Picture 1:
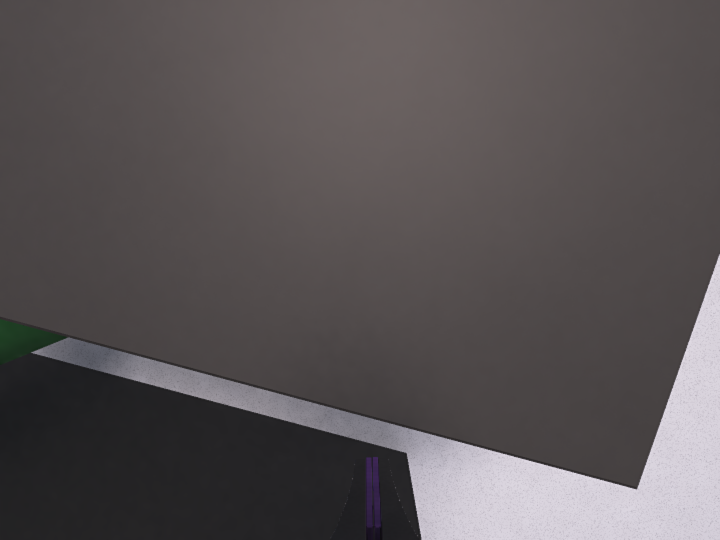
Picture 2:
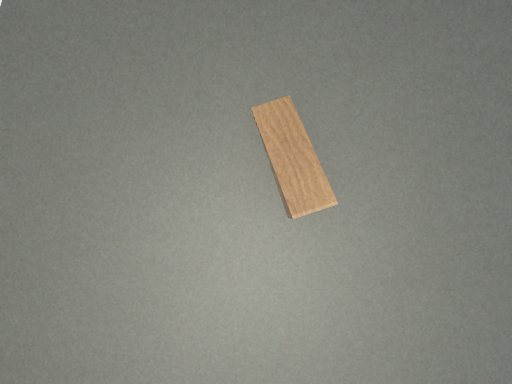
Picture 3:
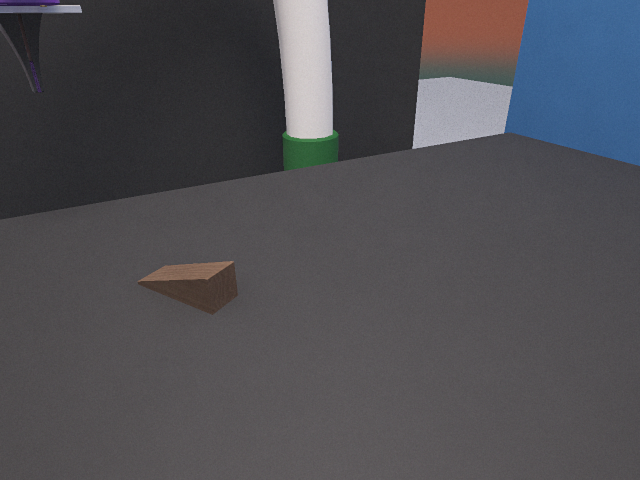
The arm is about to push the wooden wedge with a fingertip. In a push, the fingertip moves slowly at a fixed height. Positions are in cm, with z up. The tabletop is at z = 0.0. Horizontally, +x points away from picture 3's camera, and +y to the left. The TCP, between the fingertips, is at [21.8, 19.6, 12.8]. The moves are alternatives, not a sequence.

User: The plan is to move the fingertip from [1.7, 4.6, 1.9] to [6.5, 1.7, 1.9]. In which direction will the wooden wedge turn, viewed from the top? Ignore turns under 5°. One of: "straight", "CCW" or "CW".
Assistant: CCW

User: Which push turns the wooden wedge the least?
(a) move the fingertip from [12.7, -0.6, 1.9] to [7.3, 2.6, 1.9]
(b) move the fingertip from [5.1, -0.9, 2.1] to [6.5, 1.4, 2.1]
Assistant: (b)

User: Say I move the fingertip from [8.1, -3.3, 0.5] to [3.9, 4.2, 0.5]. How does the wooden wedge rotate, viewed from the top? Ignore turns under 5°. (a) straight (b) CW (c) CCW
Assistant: b

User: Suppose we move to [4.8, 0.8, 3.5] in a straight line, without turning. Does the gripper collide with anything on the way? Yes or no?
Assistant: No

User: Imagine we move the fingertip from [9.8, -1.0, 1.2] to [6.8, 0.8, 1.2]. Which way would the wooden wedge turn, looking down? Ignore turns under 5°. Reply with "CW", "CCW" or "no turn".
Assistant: CW

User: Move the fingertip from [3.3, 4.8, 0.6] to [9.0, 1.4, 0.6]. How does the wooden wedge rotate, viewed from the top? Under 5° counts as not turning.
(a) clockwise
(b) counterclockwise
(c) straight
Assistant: b
